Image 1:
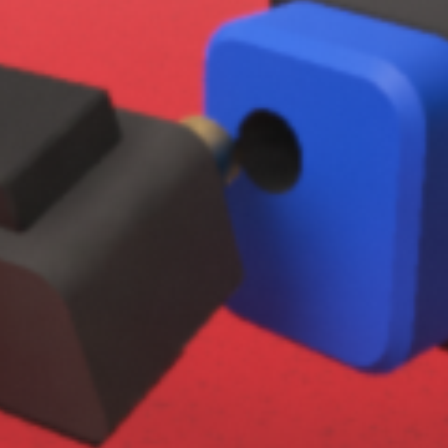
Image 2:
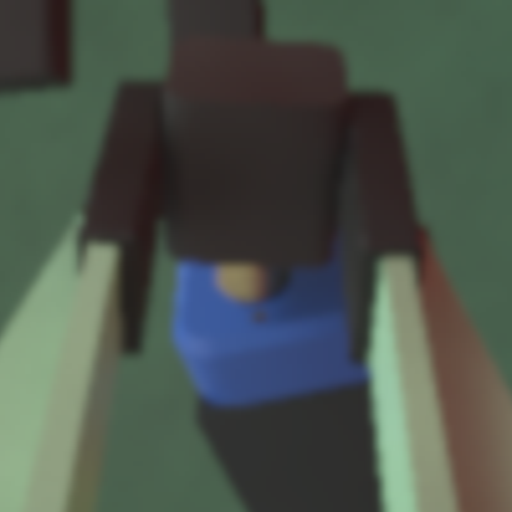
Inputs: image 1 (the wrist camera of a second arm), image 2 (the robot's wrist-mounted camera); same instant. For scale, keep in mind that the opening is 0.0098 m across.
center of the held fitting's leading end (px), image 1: [210, 146]
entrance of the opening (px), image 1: [269, 151]
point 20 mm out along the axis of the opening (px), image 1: [137, 202]
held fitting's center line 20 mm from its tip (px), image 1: [98, 259]
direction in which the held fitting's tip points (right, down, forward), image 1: [0.54, -0.55, 0.64]
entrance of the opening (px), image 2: [260, 280]
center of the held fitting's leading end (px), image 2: [248, 283]
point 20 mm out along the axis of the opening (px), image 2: [215, 173]
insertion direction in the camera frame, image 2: [0.25, 0.80, 0.55]
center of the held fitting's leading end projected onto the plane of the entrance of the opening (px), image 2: [257, 304]
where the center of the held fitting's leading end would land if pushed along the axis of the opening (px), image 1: [236, 137]

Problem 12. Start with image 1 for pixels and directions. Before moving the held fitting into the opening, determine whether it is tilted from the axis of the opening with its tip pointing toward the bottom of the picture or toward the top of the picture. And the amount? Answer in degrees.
up, 20°

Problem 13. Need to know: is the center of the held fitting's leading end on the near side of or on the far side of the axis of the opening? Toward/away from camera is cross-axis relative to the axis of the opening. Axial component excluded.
far side

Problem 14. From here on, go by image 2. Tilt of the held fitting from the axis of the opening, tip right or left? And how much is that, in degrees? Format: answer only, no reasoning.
left, 20°

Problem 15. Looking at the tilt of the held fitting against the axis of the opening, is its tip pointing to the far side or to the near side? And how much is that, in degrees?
near side, 1°
